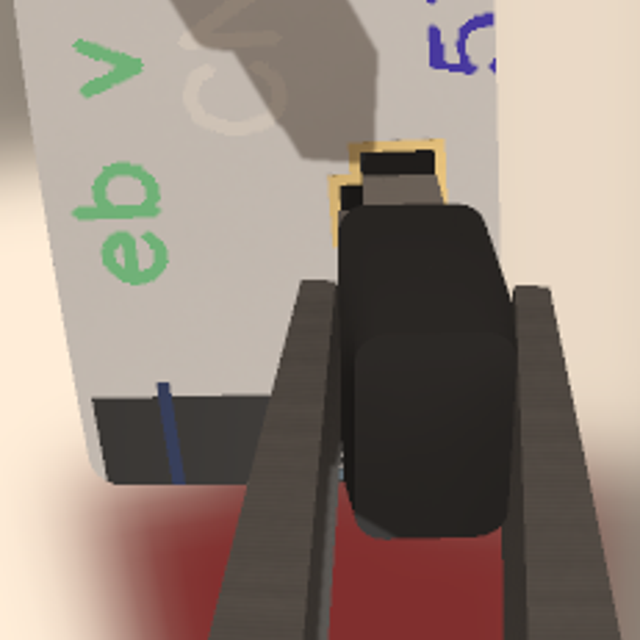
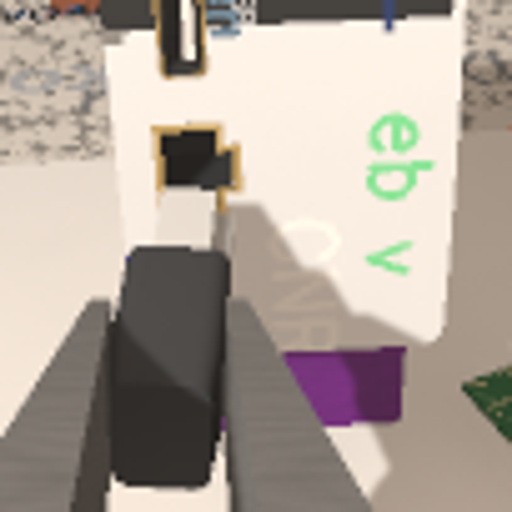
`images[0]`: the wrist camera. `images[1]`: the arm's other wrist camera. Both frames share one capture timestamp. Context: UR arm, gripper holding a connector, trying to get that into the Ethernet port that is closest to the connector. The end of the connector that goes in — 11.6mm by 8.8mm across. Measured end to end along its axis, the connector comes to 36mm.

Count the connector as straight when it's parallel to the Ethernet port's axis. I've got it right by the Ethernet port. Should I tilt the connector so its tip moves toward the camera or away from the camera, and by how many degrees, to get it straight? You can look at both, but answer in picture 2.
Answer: Tip away from the camera, 3.1°
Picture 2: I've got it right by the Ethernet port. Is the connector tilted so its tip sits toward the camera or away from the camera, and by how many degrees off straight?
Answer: Tip toward the camera, 3.1°
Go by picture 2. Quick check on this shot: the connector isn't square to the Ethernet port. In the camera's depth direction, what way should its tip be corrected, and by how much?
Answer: Away from the camera, 3.1°
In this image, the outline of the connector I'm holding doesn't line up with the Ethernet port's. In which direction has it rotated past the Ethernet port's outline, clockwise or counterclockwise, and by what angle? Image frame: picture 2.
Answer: Clockwise, 3.7°.
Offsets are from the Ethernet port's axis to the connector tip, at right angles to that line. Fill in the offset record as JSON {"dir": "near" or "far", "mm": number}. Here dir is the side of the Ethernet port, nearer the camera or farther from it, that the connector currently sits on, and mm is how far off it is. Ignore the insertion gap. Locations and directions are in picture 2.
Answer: {"dir": "far", "mm": 1.9}
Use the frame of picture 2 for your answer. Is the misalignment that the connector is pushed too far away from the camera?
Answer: Yes
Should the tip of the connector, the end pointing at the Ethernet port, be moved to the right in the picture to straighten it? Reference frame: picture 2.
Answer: No
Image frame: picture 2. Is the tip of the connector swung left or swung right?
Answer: It's swung right.
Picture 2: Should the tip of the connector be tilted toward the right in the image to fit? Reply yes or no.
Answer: no
